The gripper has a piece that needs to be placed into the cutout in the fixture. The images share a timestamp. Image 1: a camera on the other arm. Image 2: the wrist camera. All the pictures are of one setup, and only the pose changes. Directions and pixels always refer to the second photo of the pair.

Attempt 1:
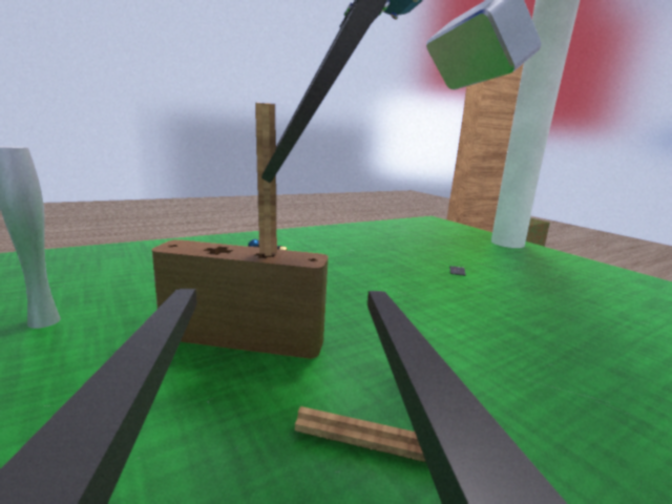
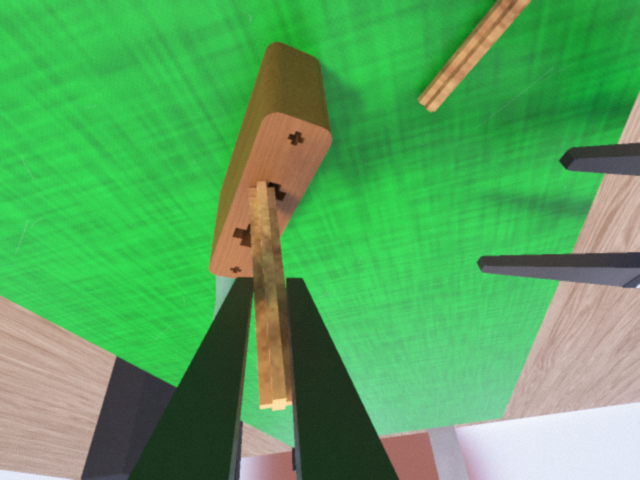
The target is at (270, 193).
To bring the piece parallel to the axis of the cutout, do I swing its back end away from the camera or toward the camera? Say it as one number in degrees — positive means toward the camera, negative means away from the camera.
+1
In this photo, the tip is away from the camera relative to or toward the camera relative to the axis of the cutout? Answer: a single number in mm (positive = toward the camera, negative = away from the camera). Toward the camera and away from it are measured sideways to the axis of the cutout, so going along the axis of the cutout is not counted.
+2.0
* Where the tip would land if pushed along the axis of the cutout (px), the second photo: (261, 189)

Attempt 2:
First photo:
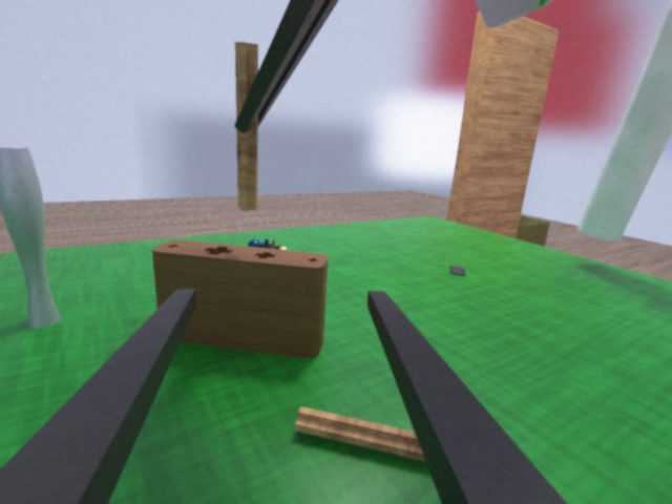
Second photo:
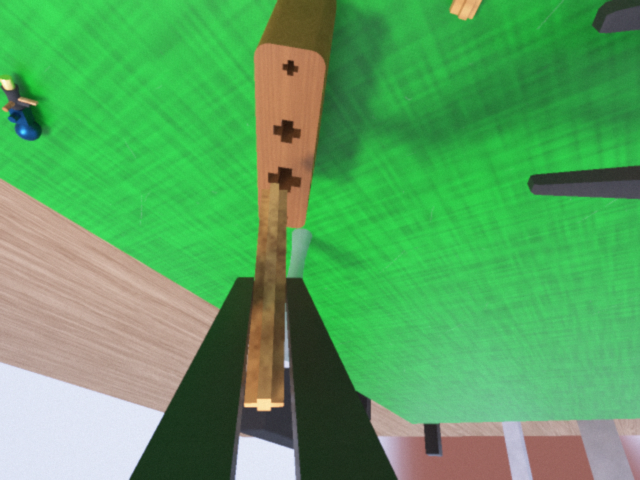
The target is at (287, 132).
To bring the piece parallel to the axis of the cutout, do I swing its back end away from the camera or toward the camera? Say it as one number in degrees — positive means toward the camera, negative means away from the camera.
-5
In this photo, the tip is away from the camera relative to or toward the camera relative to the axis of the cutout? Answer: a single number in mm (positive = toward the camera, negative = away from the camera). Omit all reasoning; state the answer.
-11.4
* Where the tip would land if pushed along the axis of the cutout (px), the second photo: (284, 150)

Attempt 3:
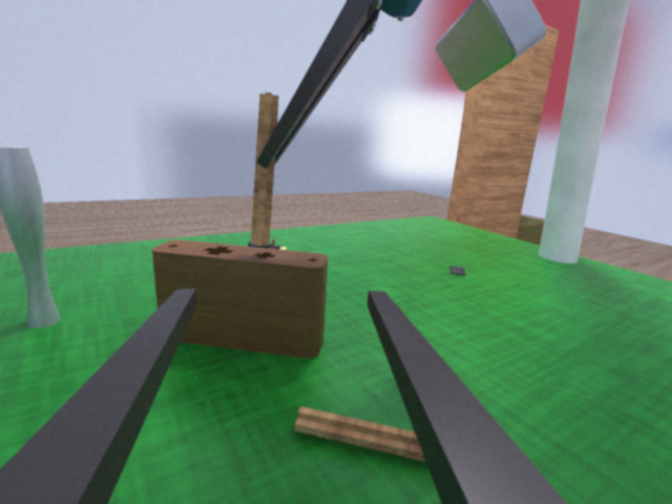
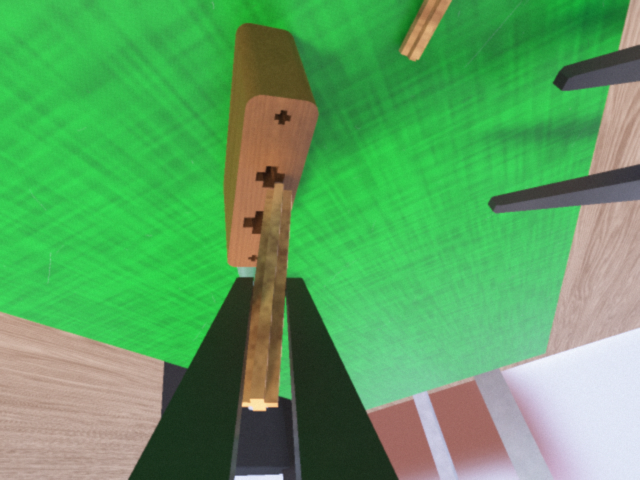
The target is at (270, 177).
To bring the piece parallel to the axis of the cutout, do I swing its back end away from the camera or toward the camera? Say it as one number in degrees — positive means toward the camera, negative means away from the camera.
-3
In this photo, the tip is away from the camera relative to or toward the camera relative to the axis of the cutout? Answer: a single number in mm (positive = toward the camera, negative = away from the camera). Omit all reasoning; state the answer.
-3.0
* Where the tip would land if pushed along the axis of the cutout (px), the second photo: (277, 181)

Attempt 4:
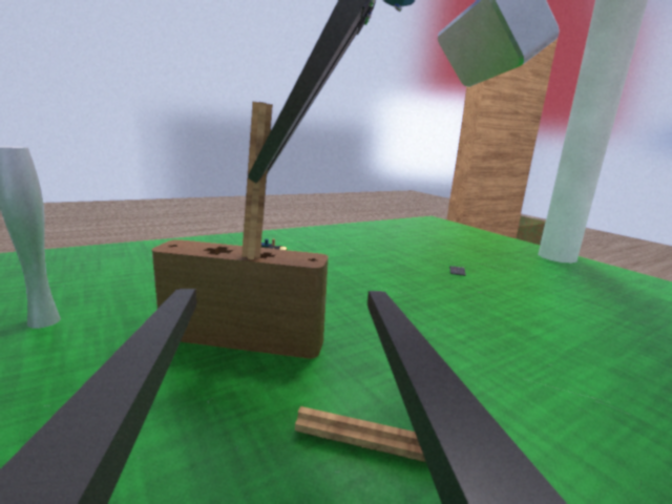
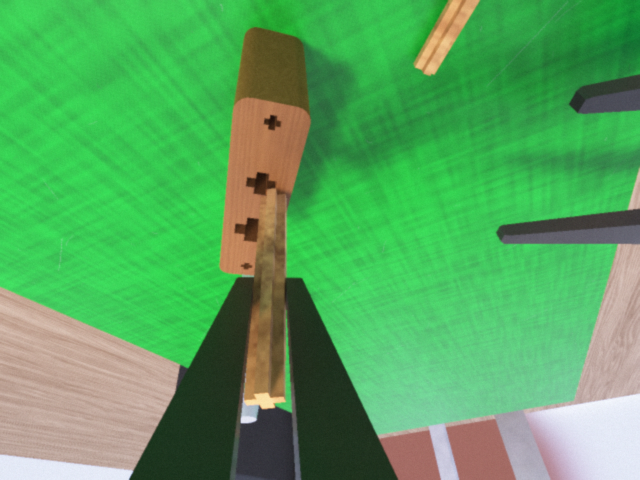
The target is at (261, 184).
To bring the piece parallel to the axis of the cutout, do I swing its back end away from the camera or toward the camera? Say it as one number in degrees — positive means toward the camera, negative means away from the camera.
-4
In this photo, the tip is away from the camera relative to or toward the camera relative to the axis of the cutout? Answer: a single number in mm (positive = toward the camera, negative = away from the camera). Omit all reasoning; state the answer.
-7.7
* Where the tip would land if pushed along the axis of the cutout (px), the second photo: (273, 197)

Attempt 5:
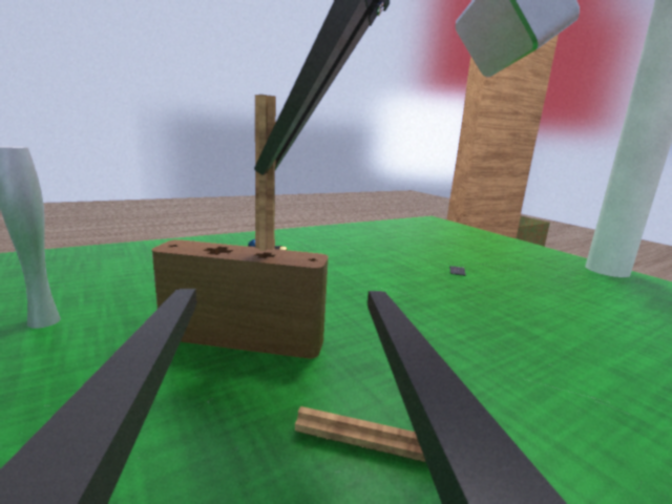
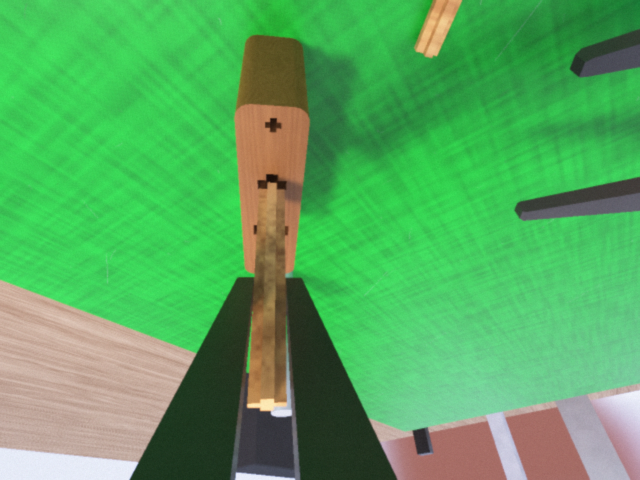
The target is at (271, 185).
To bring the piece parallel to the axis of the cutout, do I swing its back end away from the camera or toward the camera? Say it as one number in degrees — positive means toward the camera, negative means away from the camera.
0
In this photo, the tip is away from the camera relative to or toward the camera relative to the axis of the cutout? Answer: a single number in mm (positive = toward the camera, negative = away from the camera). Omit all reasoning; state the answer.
0.0
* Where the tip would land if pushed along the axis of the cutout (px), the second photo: (271, 185)
